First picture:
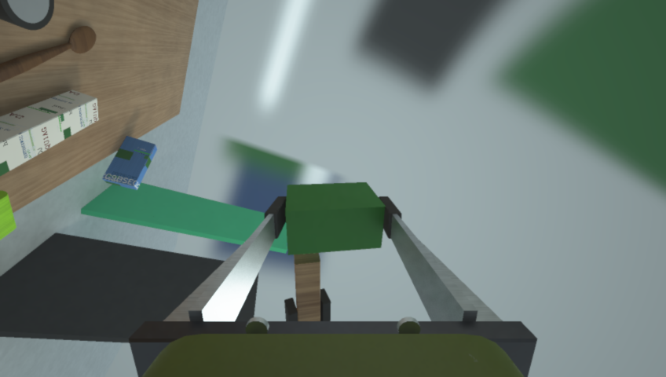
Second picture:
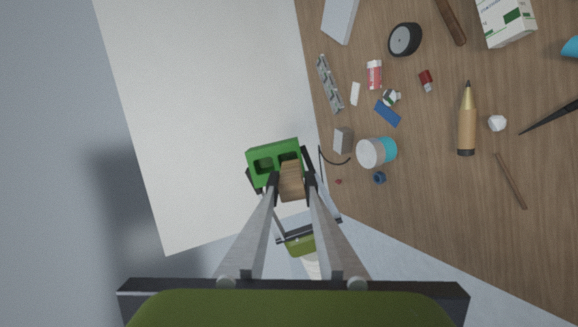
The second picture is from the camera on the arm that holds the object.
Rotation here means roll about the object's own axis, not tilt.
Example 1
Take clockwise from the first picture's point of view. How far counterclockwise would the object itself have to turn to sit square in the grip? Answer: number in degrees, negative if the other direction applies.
+12
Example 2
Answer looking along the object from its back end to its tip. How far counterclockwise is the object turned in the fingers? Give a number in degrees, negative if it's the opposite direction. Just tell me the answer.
+12
